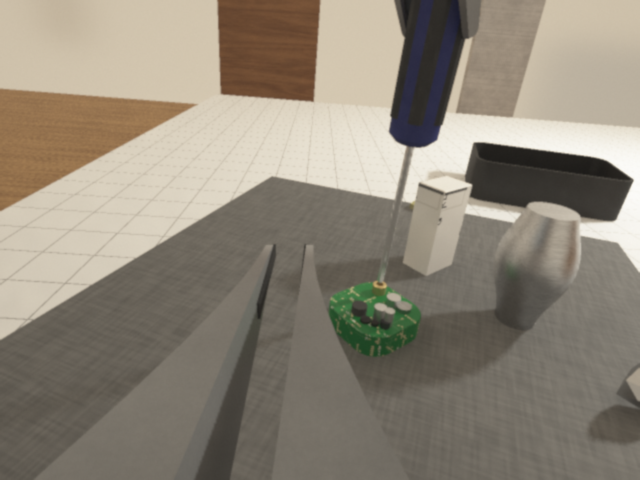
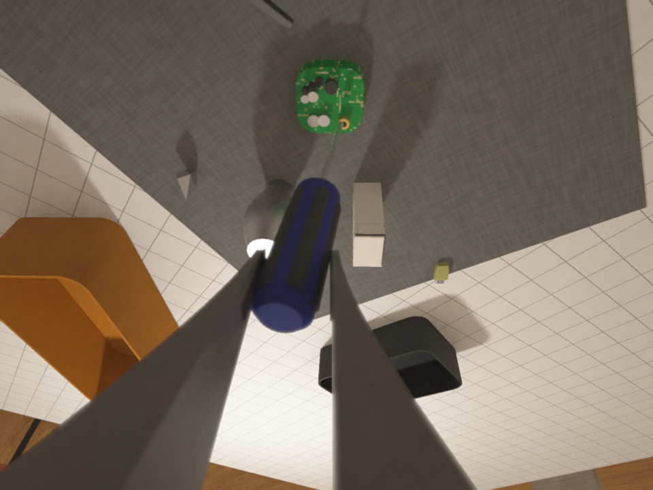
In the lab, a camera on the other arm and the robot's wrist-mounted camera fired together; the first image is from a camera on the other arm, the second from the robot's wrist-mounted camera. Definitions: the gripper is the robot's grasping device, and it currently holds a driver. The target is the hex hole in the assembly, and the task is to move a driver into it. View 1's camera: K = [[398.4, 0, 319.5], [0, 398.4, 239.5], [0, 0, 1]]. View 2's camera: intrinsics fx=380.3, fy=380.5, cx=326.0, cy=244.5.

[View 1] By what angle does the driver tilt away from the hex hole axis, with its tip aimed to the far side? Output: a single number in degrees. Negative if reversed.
7
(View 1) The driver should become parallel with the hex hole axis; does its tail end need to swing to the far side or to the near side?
Far side
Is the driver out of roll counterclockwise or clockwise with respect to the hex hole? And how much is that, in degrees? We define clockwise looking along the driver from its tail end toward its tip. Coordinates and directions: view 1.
Hard to tell from this view: somewhere between 16° clockwise and 25° counterclockwise. I'd look again from closer, or from another side.
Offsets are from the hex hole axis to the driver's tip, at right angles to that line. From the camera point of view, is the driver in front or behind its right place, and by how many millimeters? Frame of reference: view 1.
In front, 3 mm
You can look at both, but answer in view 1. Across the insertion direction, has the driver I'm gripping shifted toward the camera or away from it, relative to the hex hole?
It has shifted toward the camera.
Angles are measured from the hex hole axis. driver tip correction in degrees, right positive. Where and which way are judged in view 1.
2
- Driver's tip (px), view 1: (380, 281)
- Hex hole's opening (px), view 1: (379, 283)
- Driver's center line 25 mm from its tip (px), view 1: (388, 241)
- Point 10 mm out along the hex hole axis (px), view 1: (382, 267)
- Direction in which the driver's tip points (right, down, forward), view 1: [-0.09, 0.83, 0.56]
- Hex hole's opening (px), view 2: (343, 124)
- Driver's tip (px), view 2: (340, 123)
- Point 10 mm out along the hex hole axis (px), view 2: (343, 132)
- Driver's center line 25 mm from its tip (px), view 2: (334, 142)
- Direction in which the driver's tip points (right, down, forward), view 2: [0.16, -0.65, 0.75]
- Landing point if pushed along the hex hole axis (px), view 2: (340, 120)
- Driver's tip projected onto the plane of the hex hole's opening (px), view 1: (379, 286)
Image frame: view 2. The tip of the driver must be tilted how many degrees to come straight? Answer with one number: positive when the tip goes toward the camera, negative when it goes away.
+4°
